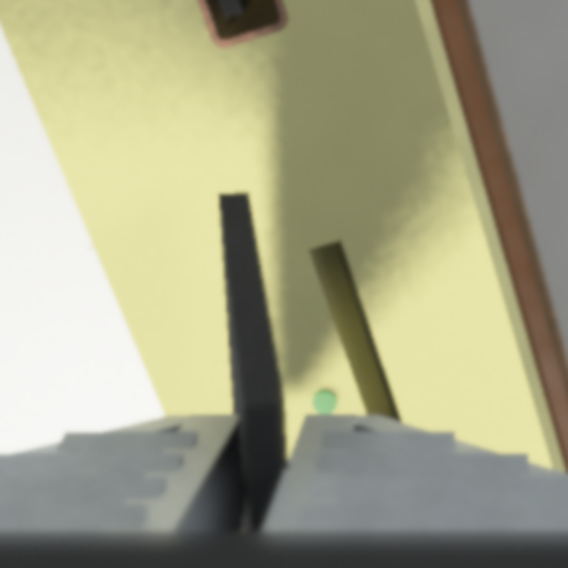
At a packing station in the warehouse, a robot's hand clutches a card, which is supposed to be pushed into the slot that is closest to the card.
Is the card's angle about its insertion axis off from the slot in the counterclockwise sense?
No.
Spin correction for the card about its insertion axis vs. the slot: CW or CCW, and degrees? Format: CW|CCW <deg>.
CCW 16.9
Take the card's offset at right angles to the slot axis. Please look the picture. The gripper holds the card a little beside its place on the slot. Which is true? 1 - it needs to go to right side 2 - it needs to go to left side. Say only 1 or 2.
1
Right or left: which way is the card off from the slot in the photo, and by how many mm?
Left, 10 mm
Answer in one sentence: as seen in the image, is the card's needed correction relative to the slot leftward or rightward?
Its needed correction is rightward.
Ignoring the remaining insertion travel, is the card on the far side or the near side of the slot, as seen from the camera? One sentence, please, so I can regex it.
It is on the near side.
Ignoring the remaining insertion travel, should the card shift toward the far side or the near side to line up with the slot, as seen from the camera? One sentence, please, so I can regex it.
It should shift toward the far side.
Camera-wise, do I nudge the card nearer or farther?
farther
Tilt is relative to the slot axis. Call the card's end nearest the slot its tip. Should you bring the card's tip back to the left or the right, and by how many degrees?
The right, 9.3°
